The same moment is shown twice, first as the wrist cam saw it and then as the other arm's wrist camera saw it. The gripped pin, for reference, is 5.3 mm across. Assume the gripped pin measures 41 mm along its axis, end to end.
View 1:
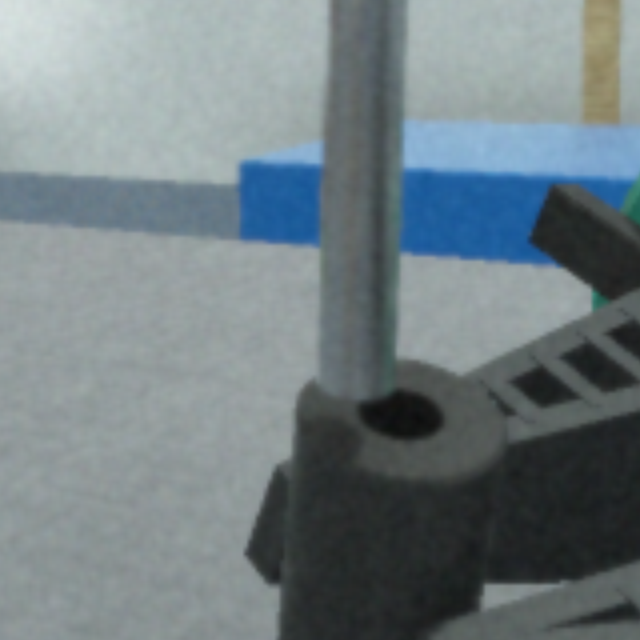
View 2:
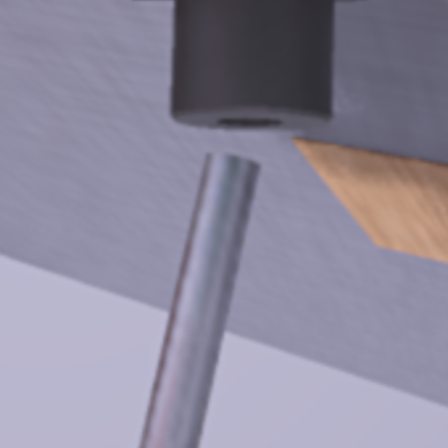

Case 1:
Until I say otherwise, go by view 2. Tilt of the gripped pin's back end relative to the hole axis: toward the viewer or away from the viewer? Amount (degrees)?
7° toward
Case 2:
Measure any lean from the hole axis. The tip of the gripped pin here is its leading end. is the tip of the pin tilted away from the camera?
yes
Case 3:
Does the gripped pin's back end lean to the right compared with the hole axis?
No
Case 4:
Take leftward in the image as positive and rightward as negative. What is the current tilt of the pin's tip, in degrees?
-11°
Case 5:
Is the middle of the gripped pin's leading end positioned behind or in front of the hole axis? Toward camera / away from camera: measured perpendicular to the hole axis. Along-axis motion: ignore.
Behind
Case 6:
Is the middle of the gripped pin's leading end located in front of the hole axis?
No
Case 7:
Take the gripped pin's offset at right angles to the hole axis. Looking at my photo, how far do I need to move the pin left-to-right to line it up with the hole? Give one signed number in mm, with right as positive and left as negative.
+1.4 mm
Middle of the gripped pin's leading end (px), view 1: (356, 383)
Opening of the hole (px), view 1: (400, 413)
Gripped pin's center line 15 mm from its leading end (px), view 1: (361, 173)
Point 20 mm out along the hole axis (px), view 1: (430, 162)
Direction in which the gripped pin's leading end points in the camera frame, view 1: [0.02, 0.97, 0.24]
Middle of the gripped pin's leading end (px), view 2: (233, 160)
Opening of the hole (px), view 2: (249, 122)
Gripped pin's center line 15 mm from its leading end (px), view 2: (198, 313)
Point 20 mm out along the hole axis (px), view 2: (243, 339)
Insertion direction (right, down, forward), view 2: [0.05, -0.99, 0.09]
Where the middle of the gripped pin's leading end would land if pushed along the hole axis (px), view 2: (234, 126)
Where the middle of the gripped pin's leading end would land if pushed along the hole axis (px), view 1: (352, 422)
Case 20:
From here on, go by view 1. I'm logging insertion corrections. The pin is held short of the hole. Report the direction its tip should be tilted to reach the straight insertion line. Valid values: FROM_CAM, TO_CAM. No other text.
FROM_CAM
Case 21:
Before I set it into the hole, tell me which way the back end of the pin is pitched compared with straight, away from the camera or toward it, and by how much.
Away from the camera by 12°
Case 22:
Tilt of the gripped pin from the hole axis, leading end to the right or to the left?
Right
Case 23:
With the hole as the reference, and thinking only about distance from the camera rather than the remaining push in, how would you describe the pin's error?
Closer to the camera than the target
